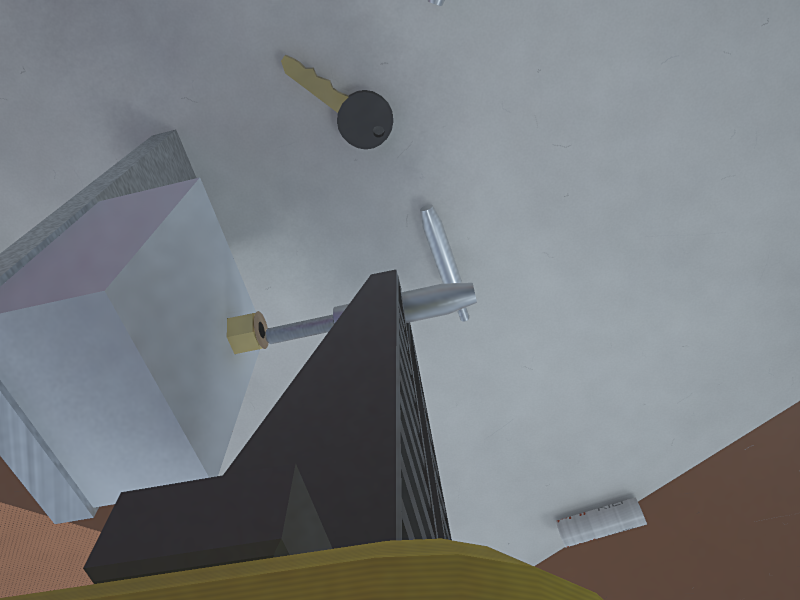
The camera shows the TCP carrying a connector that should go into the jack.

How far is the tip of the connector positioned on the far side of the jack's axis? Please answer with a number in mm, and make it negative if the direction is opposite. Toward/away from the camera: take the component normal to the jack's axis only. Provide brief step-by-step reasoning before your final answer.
Tip at (267, 336), jack at (261, 330)
Gap along the axis ≈ 2.3 mm
Pushed straight in, it lands at (258, 338)
Its miss has a component of 5.0 px closer to the camera
Scale that way ≈ 1.4 px/mm
Offset = 5.0 / 1.4 = 3.6 mm
Answer: -3.6
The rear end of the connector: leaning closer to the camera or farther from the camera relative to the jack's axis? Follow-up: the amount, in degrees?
0°
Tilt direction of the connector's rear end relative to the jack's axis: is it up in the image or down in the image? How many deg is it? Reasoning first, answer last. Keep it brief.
Tip at (267, 336)
50 mm back along its center line: (468, 294)
If it were straight, that would be at (469, 296)
The difference has a component of 2.3 px up in the image
At about 4.27 px/mm, that's 2.3 / 4.27 = 0.5 mm
Its rear end leans asin(0.5 / 50) = 1° that way, so its tip points down in the image
Answer: Up, 1°
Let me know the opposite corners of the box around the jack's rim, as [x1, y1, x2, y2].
[258, 321, 264, 338]
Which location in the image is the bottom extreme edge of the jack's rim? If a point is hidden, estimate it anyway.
(263, 338)
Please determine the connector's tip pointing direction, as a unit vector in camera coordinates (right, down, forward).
[-0.97, 0.21, 0.13]
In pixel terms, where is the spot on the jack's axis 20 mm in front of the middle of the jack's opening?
(338, 314)
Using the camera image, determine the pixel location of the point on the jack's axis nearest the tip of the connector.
(270, 328)
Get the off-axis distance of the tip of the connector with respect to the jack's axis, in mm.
4.0 mm
